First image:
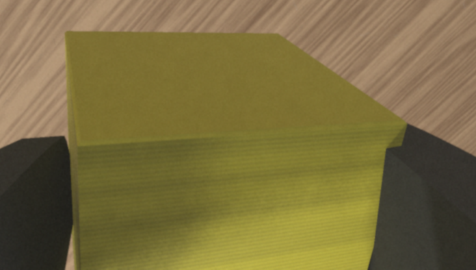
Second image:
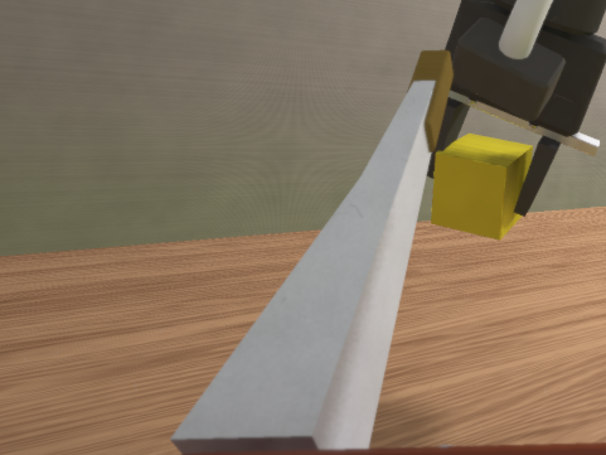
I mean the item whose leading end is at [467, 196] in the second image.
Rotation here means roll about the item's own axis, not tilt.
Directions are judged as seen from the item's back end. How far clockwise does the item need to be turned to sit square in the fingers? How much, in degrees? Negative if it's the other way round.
-15
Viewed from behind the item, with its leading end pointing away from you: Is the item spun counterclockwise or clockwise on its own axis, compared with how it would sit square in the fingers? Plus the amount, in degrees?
Clockwise, 15°
